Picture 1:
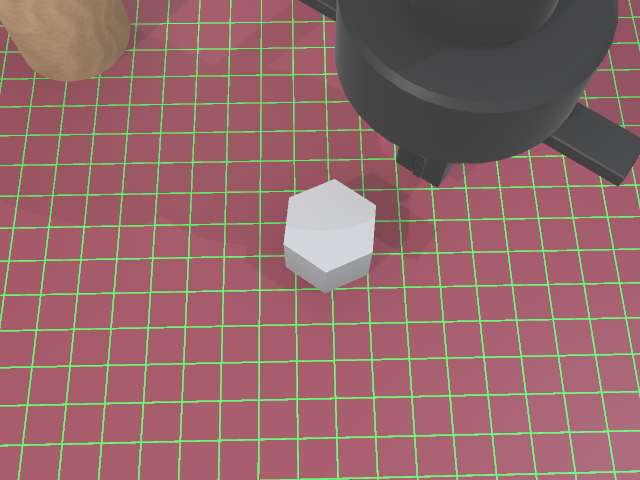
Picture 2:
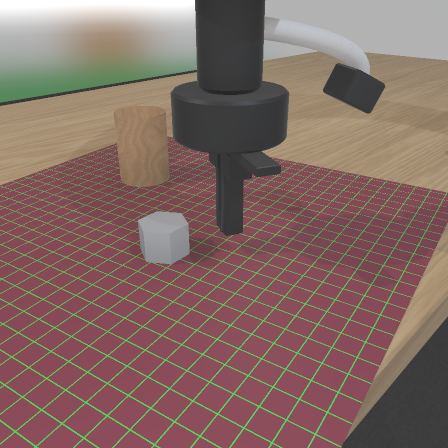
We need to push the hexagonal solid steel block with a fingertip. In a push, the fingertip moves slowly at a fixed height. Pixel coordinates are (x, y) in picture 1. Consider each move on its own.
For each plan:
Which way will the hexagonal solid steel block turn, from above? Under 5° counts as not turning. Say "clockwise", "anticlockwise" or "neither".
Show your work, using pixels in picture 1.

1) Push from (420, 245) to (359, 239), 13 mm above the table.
Center of mass: (329, 237)
The line of the push goes through the center of mass.
That leaves almost no lever to turn it.
Answer: neither

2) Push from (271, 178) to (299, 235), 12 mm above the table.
Center of mass: (329, 237)
Looking along the push, its line passes 11 mm right of the center of mass.
Pushing on the right turns it counterclockwise.
Answer: anticlockwise

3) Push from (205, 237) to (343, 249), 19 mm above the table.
Center of mass: (329, 237)
Looking along the push, its line passes 7 mm right of the center of mass.
Pushing on the right turns it counterclockwise.
Answer: anticlockwise

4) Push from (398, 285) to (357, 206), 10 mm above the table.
Center of mass: (329, 237)
Looking along the push, its line passes 16 mm right of the center of mass.
Pushing on the right turns it counterclockwise.
Answer: anticlockwise

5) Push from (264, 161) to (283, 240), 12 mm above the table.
Center of mass: (329, 237)
Looking along the push, its line passes 18 mm right of the center of mass.
Pushing on the right turns it counterclockwise.
Answer: anticlockwise
